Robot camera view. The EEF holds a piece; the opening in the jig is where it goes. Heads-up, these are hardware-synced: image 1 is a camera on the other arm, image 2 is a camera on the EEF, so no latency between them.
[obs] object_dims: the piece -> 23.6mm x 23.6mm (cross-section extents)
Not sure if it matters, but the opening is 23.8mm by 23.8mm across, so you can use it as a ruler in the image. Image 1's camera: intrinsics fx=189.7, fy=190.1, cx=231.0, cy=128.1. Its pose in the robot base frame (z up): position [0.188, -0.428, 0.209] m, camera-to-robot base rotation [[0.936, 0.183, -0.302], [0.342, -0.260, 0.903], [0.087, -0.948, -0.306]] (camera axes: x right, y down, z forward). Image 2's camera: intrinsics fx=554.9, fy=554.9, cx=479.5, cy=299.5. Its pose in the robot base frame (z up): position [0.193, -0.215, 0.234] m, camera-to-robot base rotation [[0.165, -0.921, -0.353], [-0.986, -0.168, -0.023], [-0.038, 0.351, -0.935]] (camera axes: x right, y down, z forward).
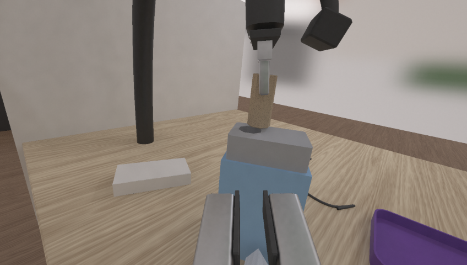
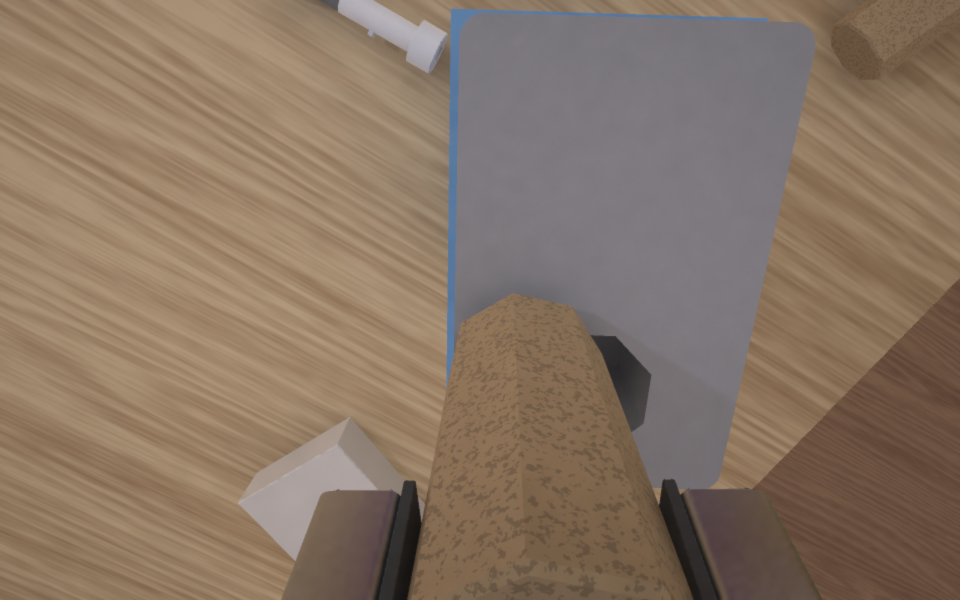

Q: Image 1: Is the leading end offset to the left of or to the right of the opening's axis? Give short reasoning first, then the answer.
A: Leading end at (258, 125), opening at (250, 129)
Gap along the axis ≈ 3.0 mm
Pushed straight in, it lands at (258, 127)
Its miss has a component of 7.7 px right
Scale that way ≈ 0.92 px/mm
Offset = 7.7 / 0.92 = 8.4 mm
=> Right
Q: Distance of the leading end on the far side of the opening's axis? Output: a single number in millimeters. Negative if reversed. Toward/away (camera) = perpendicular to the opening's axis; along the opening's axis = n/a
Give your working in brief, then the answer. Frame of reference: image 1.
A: Image 1: leading end at (258, 125), opening at (250, 129)
Image 2: leading end at (524, 362), opening at (579, 396)
Let g be the gap along the axis, d the offset away from image 1's camera, and s the offset to the right in image 1
s ≈ 8.4 mm
In image 1 it looks 5.8 mm out along the axis: 0.95 g + 0.3 d - 0.01 s = 5.8
In image 2 it looks -7.5 mm across the axis (right is positive): -0.97 d + 0.24 s = -7.5
Solving: g = 3.1 mm, d = 9.8 mm
=> +9.8
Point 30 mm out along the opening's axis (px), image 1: (253, 101)
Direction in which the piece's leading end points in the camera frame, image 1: [-0.09, 0.95, 0.31]
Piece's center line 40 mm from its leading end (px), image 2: (538, 545)
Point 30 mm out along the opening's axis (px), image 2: (610, 518)
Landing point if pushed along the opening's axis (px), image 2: (523, 354)
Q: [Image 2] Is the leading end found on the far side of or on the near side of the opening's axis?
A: Near side
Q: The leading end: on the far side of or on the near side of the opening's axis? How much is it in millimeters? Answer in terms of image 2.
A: Near side, 9.9 mm
